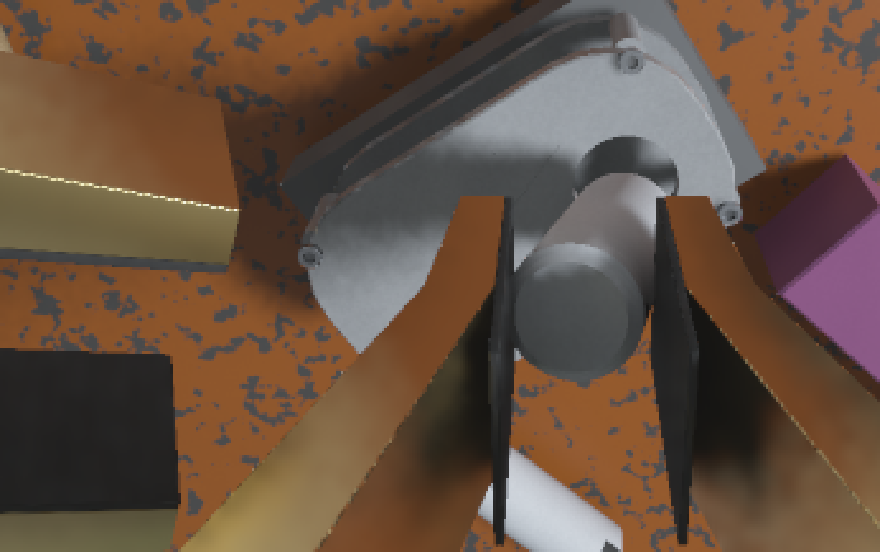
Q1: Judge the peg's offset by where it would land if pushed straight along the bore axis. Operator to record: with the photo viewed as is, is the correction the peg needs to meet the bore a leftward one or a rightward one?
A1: Rightward

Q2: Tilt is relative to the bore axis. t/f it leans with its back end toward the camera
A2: true

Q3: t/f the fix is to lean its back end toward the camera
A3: false

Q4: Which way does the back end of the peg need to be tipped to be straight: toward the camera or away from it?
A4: The back end needs to be tipped away from the camera.

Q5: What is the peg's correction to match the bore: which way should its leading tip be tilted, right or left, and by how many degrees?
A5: Left, 9 degrees

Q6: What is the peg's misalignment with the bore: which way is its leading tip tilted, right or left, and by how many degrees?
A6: Right, 9 degrees

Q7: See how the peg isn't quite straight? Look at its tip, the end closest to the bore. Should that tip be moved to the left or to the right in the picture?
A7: Left
